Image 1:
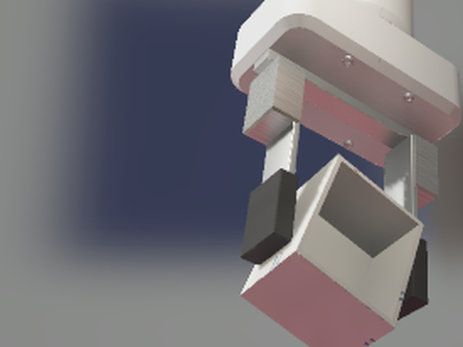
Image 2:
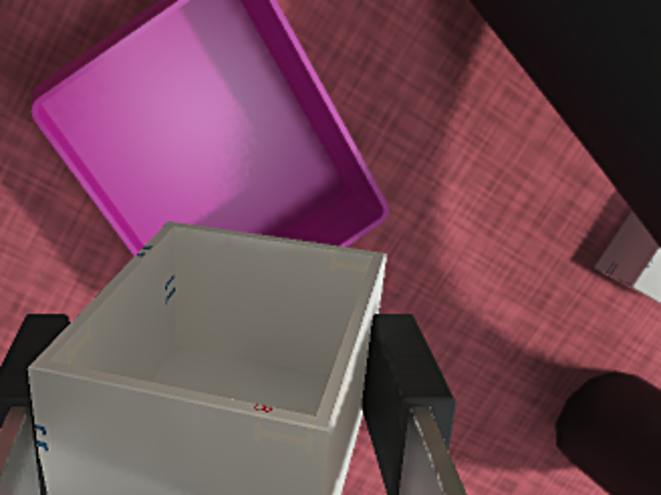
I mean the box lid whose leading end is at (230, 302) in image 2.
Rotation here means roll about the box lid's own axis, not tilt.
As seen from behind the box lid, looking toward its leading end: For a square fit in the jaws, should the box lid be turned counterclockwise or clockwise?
Clockwise
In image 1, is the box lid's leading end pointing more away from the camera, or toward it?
Toward
